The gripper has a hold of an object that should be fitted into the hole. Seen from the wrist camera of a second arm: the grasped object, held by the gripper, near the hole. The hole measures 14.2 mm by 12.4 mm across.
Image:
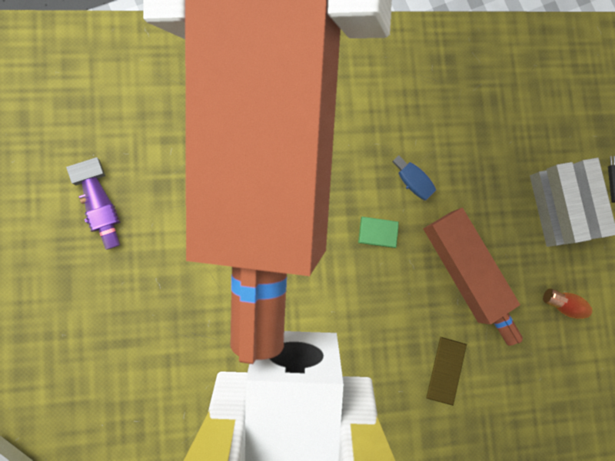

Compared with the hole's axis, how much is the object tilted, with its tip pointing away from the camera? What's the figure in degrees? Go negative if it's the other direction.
0

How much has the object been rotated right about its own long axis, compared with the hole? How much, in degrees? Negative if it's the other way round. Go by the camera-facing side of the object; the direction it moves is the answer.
-12

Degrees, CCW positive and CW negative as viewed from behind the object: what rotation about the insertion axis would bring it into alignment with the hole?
12°

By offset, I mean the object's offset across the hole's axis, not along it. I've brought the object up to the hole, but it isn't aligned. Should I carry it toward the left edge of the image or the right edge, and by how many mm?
The right edge, 8.4 mm

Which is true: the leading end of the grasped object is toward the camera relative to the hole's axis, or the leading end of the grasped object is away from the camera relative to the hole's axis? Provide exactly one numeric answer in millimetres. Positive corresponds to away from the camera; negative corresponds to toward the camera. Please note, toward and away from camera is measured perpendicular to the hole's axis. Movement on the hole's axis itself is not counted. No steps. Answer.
-4.4

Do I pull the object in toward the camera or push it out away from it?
Push it out away from the camera, 4.4 mm.

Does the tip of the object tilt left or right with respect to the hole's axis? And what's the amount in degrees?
left, 1°

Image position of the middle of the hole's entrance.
(295, 354)

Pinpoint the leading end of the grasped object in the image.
(257, 347)

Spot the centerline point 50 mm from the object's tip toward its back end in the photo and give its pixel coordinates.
(265, 101)

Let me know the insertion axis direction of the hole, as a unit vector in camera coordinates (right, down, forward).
[-0.04, 0.97, 0.25]

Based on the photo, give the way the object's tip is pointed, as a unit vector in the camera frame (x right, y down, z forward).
[-0.06, 0.97, 0.25]

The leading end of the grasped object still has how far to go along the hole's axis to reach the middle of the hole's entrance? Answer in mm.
3.8 mm

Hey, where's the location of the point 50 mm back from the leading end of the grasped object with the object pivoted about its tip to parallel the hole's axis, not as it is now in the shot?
(261, 101)

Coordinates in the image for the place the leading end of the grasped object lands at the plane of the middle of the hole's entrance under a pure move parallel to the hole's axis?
(256, 363)
